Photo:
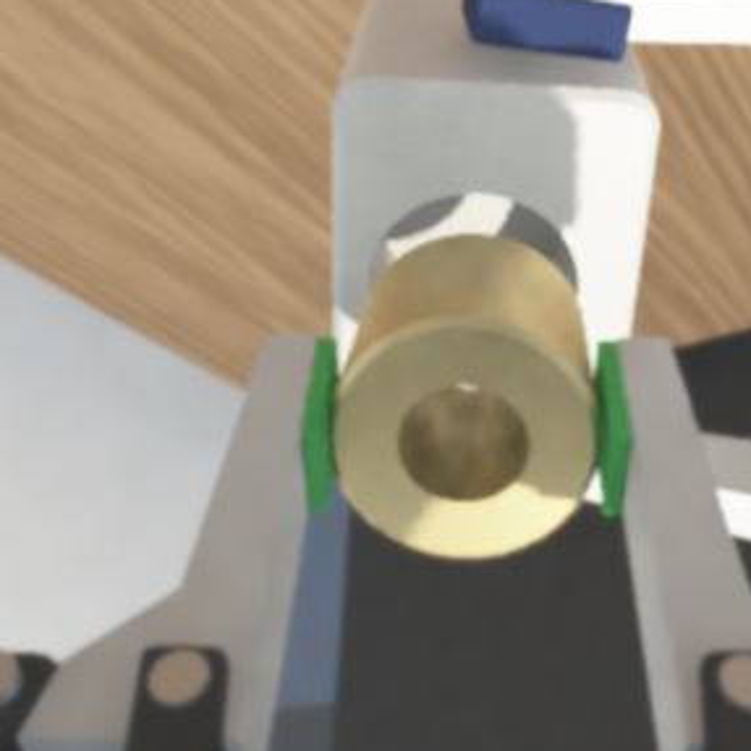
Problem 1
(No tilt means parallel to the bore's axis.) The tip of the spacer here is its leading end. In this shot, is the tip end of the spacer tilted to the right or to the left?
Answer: It's tilted to the right.
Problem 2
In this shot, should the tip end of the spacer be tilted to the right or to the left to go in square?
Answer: It should be tilted to the left.
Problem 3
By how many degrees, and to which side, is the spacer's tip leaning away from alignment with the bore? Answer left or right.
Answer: 2 degrees, right
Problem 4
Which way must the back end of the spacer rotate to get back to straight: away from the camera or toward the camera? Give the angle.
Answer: Away from the camera, 8°
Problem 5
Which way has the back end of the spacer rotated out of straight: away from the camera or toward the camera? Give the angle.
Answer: Toward the camera, 8°
